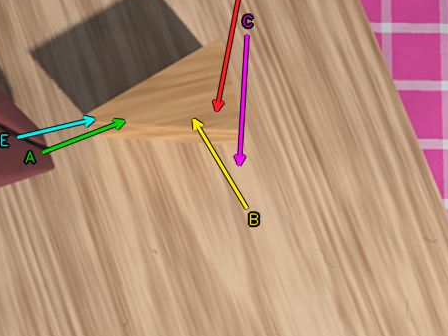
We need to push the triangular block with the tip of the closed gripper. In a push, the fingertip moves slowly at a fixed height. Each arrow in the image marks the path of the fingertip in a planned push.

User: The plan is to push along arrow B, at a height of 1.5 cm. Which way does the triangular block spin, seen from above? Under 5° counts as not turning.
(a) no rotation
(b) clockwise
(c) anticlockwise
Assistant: c
